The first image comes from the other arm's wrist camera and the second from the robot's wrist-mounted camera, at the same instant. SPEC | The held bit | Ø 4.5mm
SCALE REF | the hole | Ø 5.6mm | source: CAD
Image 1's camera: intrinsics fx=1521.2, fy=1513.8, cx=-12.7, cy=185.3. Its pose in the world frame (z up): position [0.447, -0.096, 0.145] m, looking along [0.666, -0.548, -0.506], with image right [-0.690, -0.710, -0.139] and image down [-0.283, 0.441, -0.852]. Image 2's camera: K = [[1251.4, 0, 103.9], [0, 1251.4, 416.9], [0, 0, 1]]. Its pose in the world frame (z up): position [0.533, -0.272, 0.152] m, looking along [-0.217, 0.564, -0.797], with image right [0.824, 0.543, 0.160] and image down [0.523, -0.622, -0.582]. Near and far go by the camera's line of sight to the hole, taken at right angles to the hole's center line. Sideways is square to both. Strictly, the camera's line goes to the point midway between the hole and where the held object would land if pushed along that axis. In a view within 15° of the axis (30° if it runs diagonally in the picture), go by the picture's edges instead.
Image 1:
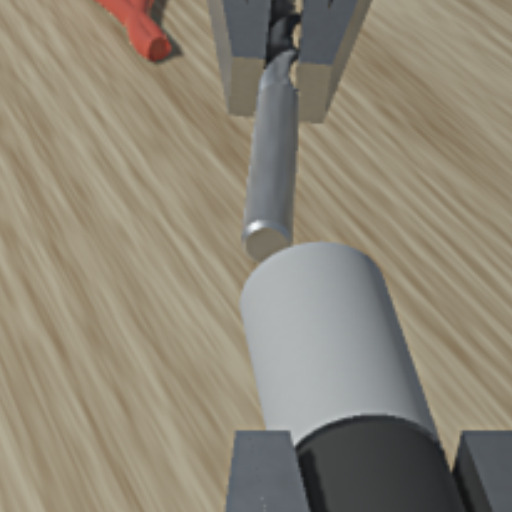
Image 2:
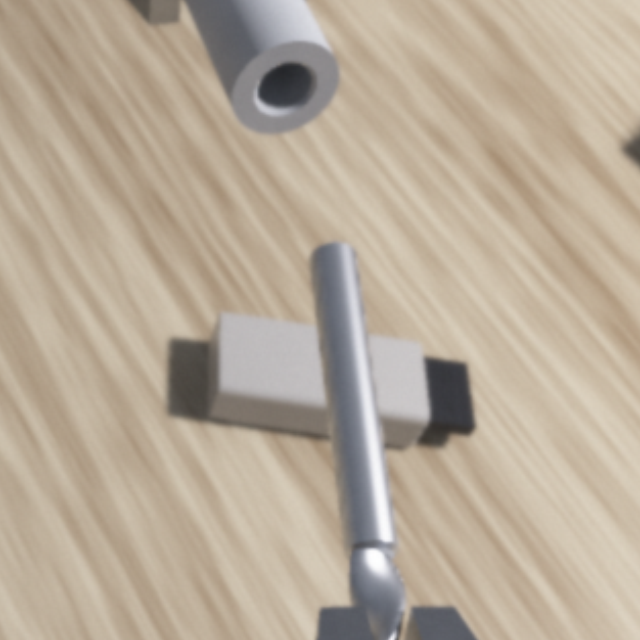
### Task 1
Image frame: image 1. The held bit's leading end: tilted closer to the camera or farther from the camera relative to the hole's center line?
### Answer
closer
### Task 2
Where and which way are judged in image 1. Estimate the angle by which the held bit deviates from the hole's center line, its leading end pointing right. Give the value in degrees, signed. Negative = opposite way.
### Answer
-9
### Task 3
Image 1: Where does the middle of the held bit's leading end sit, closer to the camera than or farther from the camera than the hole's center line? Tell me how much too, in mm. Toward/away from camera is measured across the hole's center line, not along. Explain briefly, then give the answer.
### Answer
Image 1: leading end at [266, 245], hole at [312, 299]
Image 2: leading end at [331, 253], hole at [285, 89]
Let g be the gap along the axis, d the offset away from image 1's camera, and s the offset to the right in image 1
s ≈ -2.5 mm
In image 1 it looks 5.6 mm out along the axis: 0.65 g - 0.76 d - 0.01 s = 5.6
In image 2 it looks 15.6 mm out along the axis: 0.67 g + 0.52 d - 0.53 s = 15.6
Solving: g = 16.2 mm, d = 6.5 mm
Final answer: farther, 6.5 mm
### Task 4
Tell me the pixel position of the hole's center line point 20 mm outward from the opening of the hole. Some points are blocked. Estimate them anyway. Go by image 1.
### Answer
[272, 155]
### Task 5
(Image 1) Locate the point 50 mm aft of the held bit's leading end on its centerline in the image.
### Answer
[283, 37]
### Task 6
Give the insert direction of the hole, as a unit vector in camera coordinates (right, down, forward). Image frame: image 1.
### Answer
[0.00, 0.57, -0.82]
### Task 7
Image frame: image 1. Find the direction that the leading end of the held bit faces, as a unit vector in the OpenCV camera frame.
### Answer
[-0.20, 0.45, -0.87]
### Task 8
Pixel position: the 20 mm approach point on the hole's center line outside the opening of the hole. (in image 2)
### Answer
[353, 226]
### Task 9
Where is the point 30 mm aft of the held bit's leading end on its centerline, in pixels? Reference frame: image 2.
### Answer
[370, 539]
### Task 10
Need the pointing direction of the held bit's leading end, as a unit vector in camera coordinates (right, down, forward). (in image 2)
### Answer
[-0.01, -0.86, 0.52]
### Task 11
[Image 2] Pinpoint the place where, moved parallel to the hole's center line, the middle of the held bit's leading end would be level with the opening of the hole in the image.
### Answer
[280, 144]
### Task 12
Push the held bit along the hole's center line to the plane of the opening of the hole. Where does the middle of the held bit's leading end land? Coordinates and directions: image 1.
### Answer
[297, 368]
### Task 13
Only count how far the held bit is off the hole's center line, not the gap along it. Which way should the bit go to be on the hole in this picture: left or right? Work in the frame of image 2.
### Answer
right
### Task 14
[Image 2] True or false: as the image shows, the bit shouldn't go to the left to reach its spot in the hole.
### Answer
True
